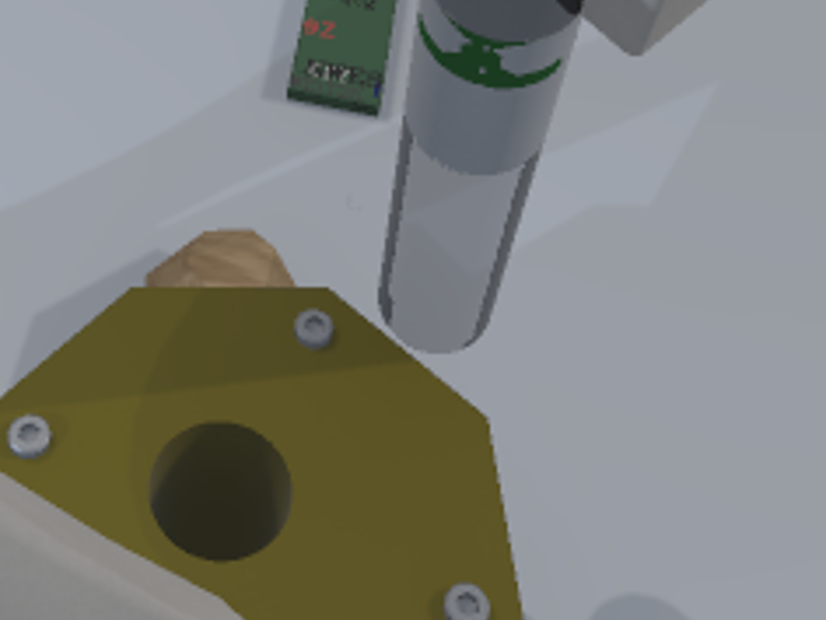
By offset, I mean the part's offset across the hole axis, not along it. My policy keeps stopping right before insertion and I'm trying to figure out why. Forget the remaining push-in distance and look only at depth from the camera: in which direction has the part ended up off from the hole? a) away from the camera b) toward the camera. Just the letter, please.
a

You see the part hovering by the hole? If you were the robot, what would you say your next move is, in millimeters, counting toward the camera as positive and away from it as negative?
+34.6 mm

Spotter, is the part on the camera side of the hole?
No

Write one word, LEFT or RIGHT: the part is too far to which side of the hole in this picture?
RIGHT

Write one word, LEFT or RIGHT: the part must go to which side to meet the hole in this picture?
LEFT

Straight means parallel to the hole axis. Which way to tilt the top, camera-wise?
Away from the camera.

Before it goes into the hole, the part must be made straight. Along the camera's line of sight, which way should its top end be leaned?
Away from the camera

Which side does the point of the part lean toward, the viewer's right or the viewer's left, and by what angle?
The viewer's right, 2.8°
